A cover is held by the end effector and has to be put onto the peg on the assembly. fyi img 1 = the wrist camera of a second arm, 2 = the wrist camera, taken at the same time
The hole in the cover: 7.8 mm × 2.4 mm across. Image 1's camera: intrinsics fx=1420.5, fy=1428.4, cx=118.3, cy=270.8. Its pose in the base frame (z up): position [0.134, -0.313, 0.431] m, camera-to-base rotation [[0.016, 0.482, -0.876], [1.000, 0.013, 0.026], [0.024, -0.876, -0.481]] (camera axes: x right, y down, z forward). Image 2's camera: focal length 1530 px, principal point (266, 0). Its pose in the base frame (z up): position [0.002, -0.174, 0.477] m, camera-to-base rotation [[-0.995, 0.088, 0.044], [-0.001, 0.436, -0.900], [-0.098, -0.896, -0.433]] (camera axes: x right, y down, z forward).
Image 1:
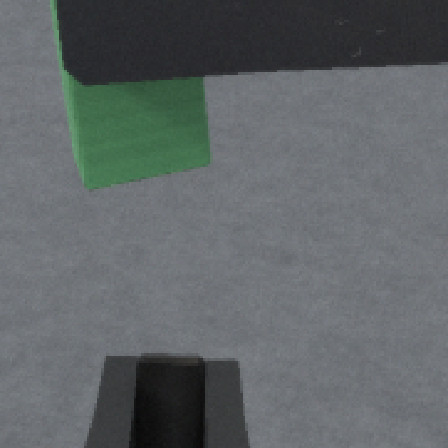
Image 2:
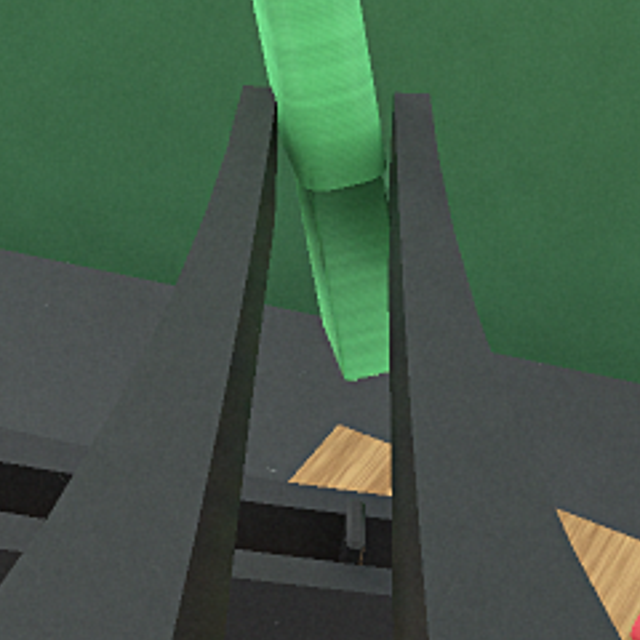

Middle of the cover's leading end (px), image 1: (142, 161)
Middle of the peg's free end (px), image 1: (171, 355)
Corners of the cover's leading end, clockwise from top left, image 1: (73, 157), (195, 132), (213, 166), (86, 192)
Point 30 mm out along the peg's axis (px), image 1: (181, 76)
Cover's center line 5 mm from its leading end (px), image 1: (136, 118)
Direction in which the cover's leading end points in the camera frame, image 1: [0.12, 0.82, 0.55]
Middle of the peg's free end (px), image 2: (356, 520)
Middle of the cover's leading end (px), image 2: (368, 344)
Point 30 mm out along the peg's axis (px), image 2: (391, 302)
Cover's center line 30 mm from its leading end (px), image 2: (320, 87)
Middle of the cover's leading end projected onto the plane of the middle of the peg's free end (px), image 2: (344, 495)
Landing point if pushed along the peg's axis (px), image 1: (137, 359)
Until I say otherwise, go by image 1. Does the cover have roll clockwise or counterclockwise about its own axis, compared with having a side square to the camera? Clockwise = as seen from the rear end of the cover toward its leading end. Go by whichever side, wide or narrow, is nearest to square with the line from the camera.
Counterclockwise
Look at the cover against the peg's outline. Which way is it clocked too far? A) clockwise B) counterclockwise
B
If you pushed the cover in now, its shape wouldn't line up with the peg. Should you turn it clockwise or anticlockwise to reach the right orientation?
Turn it clockwise.
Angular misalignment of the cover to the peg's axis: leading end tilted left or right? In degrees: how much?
Right, 7.5°
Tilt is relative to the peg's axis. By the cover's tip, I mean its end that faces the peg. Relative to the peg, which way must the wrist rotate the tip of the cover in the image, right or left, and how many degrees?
Left, 7.5 degrees
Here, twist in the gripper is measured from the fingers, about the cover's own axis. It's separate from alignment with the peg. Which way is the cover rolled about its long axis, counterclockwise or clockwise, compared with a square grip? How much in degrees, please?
Counterclockwise, 12.6°
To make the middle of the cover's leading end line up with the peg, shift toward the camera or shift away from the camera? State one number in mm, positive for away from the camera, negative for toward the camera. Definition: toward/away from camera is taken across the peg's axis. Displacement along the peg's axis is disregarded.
+1.4
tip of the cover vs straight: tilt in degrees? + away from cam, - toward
+16.6°
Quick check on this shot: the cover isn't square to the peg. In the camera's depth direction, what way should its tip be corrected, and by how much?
Toward the camera, 16.6°
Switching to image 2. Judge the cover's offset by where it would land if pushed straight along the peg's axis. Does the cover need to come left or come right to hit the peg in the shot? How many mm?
Right, 1.8 mm
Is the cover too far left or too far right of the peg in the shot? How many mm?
Left, 1.8 mm
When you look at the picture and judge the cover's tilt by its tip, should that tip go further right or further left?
The tip should go further left.
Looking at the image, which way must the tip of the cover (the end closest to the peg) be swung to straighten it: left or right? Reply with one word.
left
